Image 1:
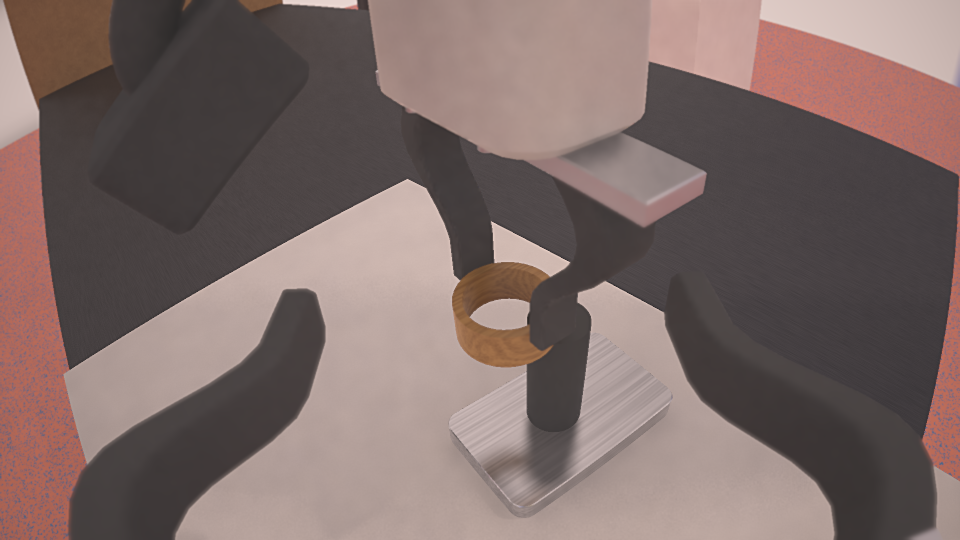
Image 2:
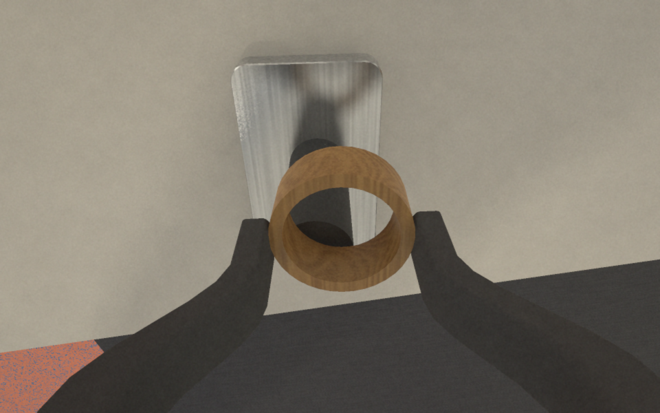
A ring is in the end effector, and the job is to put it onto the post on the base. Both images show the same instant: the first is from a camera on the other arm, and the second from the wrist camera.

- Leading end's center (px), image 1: (507, 327)
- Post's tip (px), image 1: (559, 319)
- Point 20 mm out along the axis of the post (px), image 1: (561, 277)
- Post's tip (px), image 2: (315, 252)
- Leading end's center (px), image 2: (341, 205)
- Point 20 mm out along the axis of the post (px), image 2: (314, 301)
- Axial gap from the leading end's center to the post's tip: 0.8 mm
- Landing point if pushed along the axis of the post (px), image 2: (341, 203)
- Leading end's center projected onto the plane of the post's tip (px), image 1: (507, 329)
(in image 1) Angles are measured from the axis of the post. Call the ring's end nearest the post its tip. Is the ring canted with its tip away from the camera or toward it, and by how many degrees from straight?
Tip away from the camera, 2°
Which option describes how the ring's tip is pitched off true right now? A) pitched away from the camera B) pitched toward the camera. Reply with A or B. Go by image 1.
A
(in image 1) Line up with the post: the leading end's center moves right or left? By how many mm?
Right, 18.7 mm
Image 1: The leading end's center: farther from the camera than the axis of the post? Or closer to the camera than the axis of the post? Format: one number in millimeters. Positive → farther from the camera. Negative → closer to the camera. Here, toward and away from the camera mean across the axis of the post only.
-5.1
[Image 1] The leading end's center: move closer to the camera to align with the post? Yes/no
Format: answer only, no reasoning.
No
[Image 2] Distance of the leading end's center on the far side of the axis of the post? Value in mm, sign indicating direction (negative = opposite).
-17.8
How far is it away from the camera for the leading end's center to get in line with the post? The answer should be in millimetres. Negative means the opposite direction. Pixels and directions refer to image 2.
17.8
